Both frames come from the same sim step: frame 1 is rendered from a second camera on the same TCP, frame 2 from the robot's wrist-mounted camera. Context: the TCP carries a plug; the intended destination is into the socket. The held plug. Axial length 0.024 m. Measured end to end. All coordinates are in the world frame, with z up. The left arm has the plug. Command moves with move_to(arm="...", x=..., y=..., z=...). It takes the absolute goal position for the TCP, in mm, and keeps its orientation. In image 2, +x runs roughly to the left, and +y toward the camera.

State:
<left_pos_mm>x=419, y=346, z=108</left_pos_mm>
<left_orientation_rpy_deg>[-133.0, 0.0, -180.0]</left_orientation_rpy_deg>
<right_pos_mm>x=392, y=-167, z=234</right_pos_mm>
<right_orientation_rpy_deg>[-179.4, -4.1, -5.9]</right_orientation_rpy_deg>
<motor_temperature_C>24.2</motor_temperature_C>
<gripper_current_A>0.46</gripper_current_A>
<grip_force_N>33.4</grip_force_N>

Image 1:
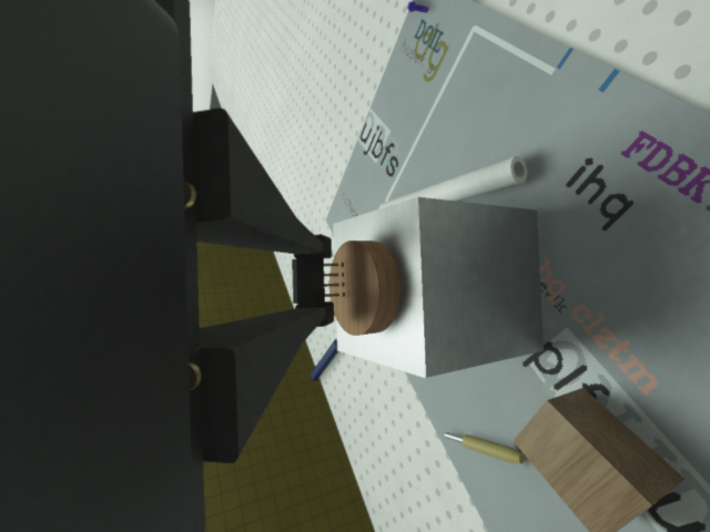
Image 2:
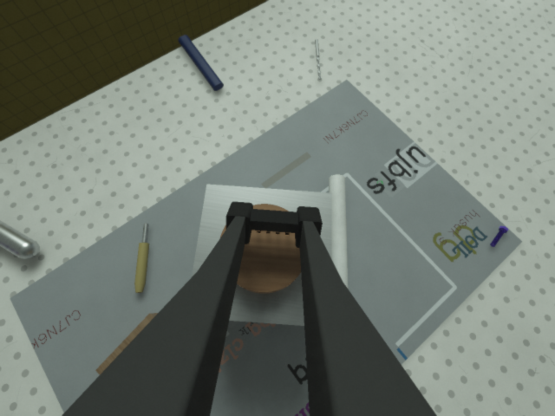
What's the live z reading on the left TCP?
108
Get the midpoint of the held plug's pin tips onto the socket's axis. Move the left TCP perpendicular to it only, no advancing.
move_to(arm="left", x=419, y=346, z=108)
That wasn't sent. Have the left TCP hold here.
move_to(arm="left", x=419, y=346, z=108)
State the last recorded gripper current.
0.46 A
